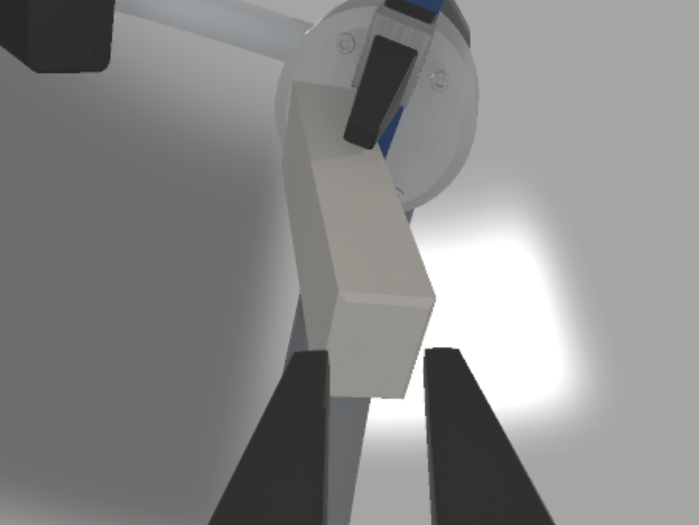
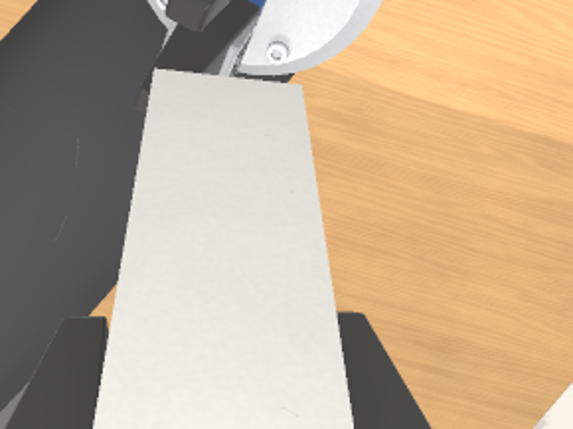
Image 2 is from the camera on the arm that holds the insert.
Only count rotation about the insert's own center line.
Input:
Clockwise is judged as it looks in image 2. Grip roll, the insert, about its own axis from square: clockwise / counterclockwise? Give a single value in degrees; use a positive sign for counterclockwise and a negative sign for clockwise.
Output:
-7.6
